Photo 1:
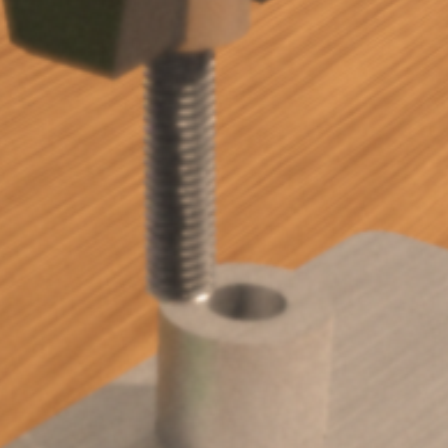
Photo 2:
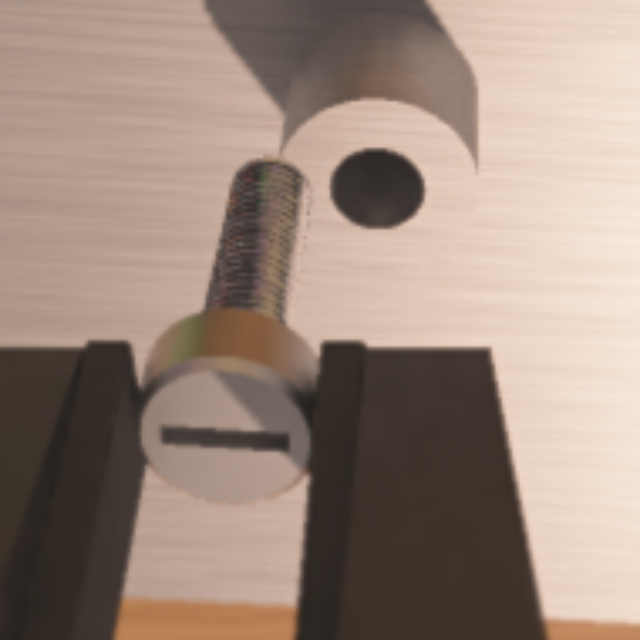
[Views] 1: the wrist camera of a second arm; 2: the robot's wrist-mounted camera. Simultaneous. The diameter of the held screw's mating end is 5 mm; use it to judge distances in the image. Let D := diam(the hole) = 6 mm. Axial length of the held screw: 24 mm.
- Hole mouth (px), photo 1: x=246, y=302
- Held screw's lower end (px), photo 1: x=180, y=290
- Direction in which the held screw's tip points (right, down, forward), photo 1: [0.04, 0.88, 0.47]
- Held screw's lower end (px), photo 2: x=271, y=191
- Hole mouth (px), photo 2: x=377, y=189
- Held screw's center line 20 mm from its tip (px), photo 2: x=234, y=390
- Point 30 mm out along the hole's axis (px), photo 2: x=354, y=518
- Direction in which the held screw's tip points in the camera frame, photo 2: [0.01, -0.65, 0.76]
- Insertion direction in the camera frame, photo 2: [0.00, -0.67, 0.74]
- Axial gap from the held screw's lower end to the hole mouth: 0.0030 m
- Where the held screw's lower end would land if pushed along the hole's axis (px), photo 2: x=275, y=164
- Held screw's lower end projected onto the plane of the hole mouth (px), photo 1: x=179, y=327

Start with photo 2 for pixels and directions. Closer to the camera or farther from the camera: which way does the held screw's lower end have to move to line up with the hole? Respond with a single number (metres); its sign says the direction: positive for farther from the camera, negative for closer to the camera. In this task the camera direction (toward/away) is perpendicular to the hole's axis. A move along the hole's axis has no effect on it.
+0.0009

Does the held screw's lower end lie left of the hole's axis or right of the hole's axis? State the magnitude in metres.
Left, 0.0064 m

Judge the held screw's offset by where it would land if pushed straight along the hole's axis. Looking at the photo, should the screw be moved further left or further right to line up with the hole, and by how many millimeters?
Further right, 6.4 mm

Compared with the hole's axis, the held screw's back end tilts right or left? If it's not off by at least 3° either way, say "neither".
neither

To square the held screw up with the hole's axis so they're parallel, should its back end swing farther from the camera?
Yes
